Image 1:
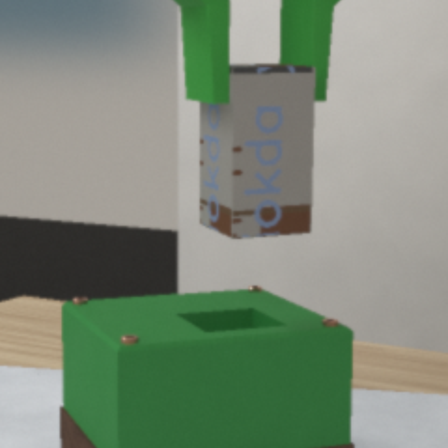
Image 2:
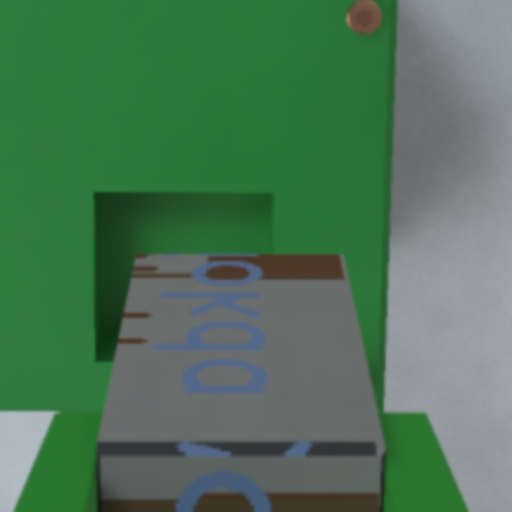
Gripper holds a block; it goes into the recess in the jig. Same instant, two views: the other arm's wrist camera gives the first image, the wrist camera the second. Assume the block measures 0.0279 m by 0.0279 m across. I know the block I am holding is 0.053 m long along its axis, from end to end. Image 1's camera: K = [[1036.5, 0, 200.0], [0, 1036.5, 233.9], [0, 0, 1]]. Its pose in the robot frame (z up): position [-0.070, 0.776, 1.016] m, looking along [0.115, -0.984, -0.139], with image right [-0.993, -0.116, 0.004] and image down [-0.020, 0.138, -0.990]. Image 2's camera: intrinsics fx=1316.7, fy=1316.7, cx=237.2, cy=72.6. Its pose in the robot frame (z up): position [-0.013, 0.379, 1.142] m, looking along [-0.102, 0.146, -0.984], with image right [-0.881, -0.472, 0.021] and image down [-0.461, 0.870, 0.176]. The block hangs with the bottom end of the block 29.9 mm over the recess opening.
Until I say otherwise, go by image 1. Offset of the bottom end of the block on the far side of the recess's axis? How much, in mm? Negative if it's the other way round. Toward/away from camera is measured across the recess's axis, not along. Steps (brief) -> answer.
Image 1: tip at [254, 228], recess at [230, 319]
Image 2: tip at [239, 348], recess at [183, 278]
Let g be the gap along the axis, d the offset away from image 1's camera, and s the offset to the right in image 1
s ≈ 7.5 mm
In image 1 it looks 29.9 mm out along the axis: 0.98 g + 0.22 d = 29.9
In image 2 it looks 9.1 mm out along the axis: 0.33 g - 0.89 d + 0.33 s = 9.1
Solving: g = 29.7 mm, d = 3.6 mm
Final answer: +3.6
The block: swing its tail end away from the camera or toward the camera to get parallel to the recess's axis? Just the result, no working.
away
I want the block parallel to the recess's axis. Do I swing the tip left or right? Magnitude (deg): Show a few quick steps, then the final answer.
Tip at [254, 228]
50 mm back along its center line: [256, 75]
If it were straight, that would be at [255, 75]
The difference has a component of 0.1 px right
At about 3.12 px/mm, that's 0.1 / 3.12 = 0.0 mm
Its tail end leans asin(0.0 / 50) = 0° that way
Final answer: 0 degrees
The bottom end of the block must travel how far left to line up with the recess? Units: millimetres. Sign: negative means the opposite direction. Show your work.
Tip at [254, 228], recess at [230, 319]
Gap along the axis ≈ 29.9 mm
Pushed straight in, it lands at [253, 317]
Its miss has a component of 22.6 px right
Scale that way ≈ 3.02 px/mm
Offset = 22.6 / 3.02 = 7.5 mm
Final answer: +7.5
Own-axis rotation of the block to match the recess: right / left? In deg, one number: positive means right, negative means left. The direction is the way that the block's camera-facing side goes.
-1
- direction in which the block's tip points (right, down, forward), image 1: [0.00, 0.98, 0.19]
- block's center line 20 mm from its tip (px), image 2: [240, 418]
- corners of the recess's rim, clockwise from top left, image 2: [93, 191], [274, 192], [271, 363], [94, 362]
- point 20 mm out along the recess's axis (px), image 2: [180, 324]
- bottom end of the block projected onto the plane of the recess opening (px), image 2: [235, 276]
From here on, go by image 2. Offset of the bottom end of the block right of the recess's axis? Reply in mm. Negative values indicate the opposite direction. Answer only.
+8.3
